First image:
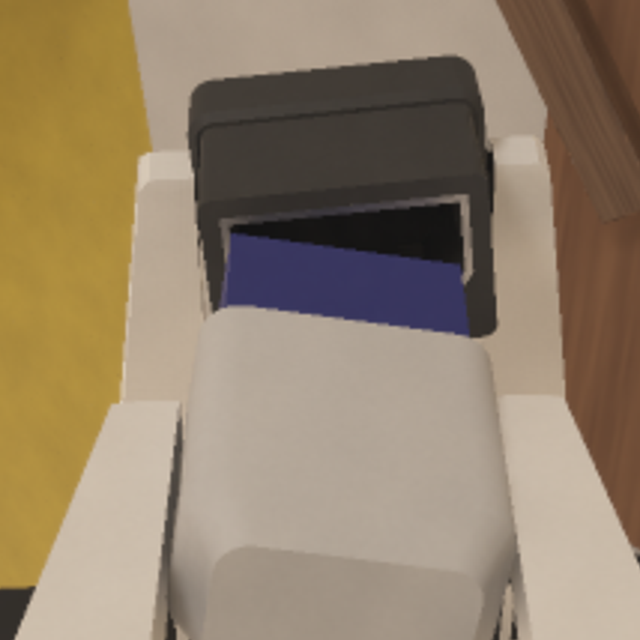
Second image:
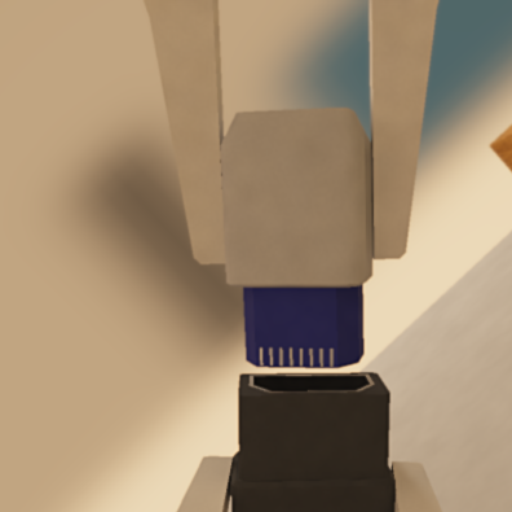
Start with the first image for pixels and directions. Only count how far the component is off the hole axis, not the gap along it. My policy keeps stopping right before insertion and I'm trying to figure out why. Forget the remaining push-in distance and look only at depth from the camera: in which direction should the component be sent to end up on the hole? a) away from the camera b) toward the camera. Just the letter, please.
b

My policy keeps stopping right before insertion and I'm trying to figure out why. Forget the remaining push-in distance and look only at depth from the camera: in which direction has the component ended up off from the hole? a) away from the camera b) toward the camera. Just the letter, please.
a

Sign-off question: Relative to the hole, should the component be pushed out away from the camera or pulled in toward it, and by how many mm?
In toward the camera, 0.9 mm

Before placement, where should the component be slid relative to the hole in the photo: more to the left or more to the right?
It should be slid more to the right.

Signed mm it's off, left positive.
1.8 mm

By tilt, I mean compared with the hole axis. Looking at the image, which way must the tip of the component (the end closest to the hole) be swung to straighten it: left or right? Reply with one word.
left

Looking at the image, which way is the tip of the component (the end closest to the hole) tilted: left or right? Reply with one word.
right

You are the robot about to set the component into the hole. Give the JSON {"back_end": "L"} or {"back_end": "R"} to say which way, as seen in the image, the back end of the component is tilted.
{"back_end": "L"}

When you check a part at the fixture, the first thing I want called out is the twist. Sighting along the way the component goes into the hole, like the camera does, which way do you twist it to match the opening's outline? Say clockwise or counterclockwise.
counterclockwise

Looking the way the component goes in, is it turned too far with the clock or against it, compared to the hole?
With it

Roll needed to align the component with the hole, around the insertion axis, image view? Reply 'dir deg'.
ccw 15
